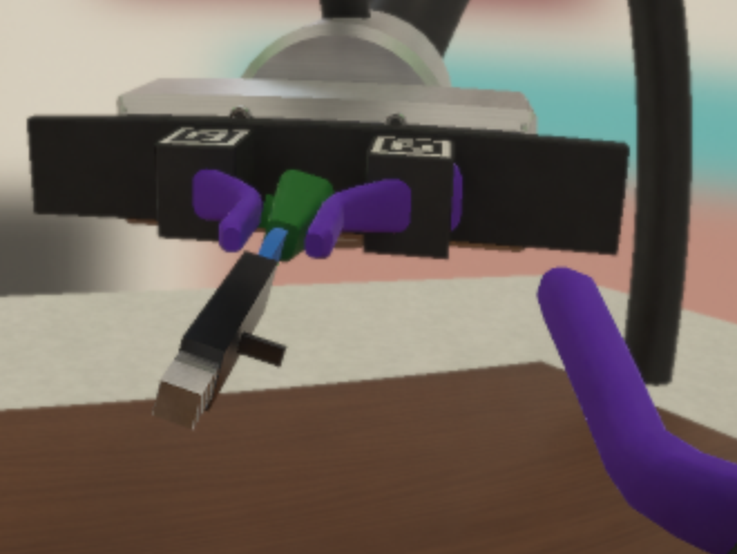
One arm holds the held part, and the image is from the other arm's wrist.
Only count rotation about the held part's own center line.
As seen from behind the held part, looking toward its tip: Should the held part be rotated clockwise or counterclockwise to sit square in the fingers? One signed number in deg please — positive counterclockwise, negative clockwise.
-14
